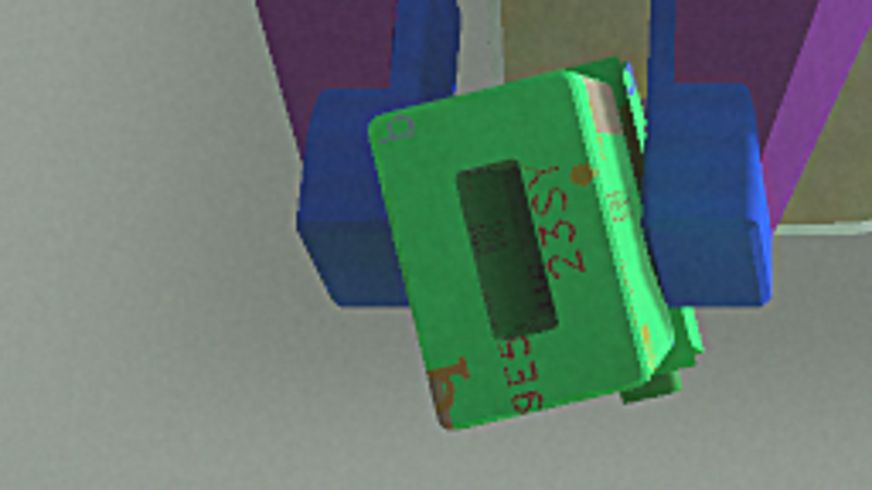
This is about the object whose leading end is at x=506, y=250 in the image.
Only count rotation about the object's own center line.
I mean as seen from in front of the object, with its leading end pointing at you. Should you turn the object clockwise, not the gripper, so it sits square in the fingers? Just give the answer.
yes
